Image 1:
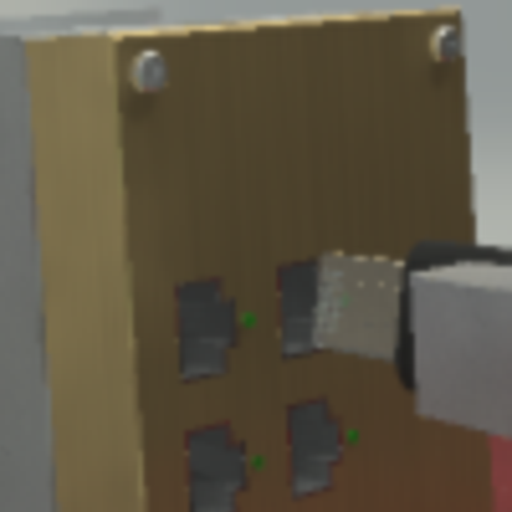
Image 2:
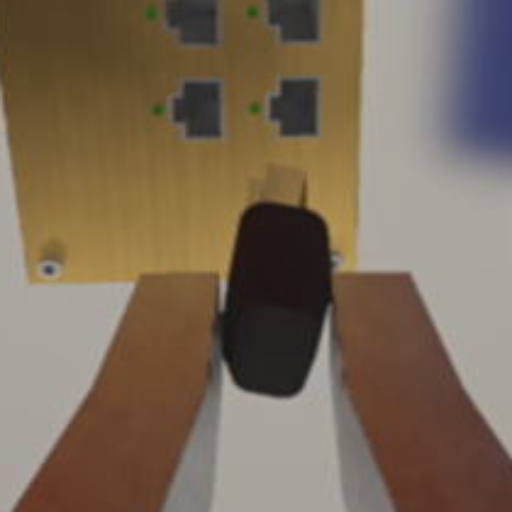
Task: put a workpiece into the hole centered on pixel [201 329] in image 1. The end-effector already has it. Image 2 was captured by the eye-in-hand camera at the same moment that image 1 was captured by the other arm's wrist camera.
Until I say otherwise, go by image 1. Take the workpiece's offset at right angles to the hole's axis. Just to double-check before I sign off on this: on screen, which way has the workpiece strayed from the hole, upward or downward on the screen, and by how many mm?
Upward, 6 mm
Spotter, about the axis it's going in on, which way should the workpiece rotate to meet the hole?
Counterclockwise
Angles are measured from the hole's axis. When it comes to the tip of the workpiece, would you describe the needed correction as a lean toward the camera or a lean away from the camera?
Away
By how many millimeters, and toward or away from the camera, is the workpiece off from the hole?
3 mm away from the camera.
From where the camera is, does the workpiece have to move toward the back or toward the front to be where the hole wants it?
front
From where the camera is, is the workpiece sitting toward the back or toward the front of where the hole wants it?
back
